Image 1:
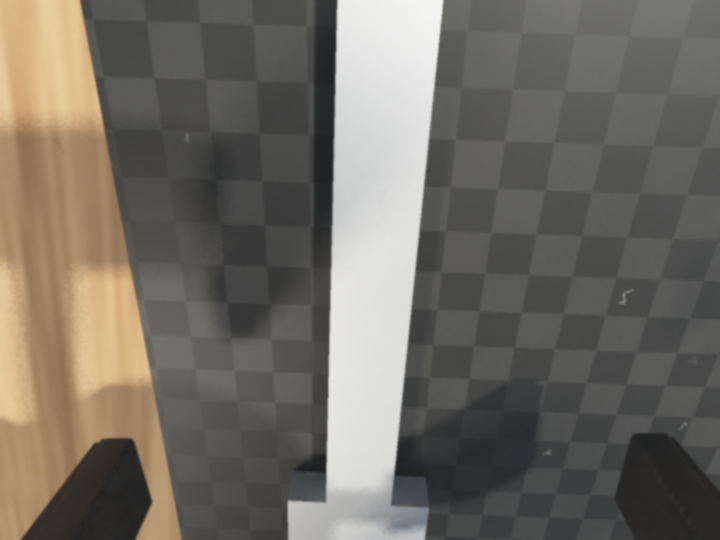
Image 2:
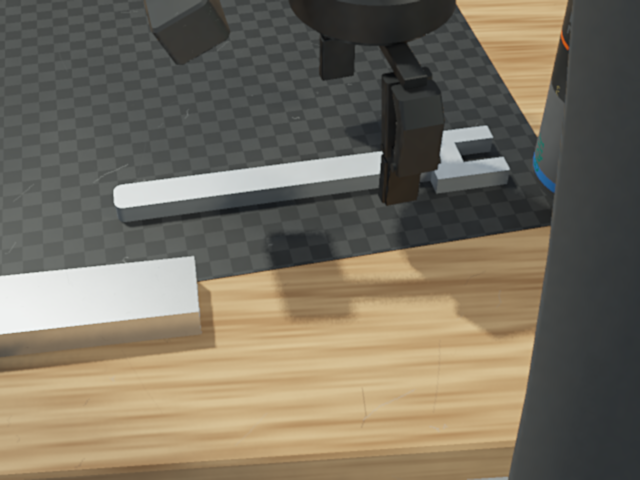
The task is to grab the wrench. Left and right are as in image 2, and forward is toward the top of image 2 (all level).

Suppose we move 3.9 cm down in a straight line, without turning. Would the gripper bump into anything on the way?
Yes
